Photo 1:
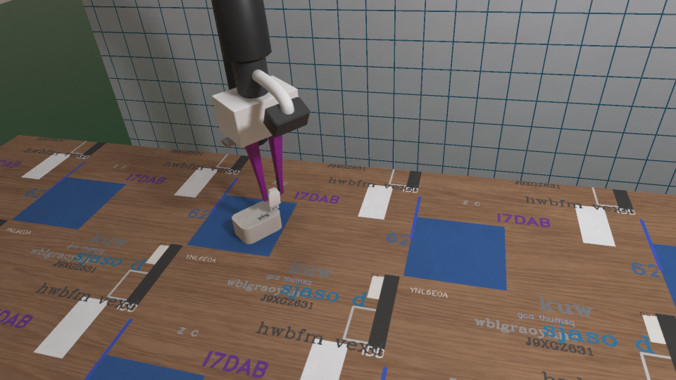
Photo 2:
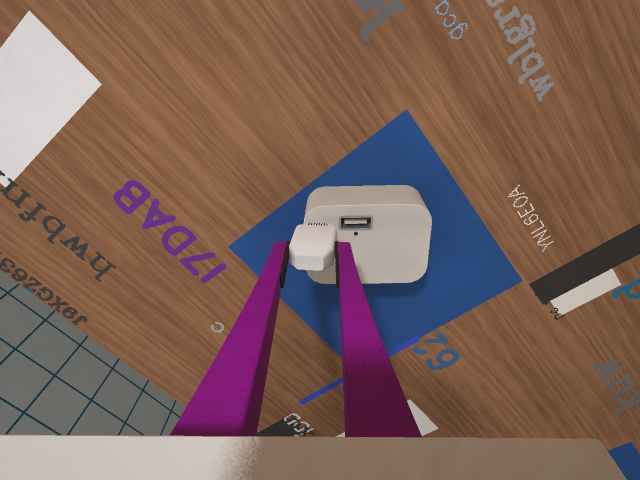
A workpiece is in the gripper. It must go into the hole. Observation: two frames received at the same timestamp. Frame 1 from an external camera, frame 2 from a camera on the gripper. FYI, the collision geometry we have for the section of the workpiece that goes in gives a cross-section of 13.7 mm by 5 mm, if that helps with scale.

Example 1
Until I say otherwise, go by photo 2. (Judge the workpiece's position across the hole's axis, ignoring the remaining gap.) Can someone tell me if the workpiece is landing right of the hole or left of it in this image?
It's landing left of it.
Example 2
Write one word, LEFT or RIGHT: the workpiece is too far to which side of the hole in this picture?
LEFT
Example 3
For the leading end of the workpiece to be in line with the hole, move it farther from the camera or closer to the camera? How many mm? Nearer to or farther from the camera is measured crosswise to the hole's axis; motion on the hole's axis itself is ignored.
Farther, 1 mm
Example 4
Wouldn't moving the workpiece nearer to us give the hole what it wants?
No
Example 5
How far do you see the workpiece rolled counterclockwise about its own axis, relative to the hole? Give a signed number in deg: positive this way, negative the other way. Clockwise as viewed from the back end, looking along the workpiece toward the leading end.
-2
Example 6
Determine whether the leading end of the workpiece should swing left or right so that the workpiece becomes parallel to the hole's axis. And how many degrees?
Left, 4°
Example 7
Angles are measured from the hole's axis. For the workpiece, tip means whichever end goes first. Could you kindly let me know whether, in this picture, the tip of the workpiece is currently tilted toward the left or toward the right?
The tip is tilted toward the right.
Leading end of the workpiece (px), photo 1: (274, 208)
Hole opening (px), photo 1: (263, 217)
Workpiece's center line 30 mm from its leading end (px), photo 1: (272, 190)
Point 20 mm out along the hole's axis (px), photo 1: (261, 205)
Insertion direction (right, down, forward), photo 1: [0.05, 0.82, 0.58]
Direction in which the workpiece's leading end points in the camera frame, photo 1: [0.00, 0.85, 0.53]
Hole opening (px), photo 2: (355, 223)
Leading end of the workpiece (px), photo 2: (318, 227)
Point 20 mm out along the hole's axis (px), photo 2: (358, 242)
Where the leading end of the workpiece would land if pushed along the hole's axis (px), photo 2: (318, 221)
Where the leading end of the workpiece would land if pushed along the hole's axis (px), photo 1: (274, 212)
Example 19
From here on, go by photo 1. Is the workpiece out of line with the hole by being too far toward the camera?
No
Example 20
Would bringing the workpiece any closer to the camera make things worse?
No
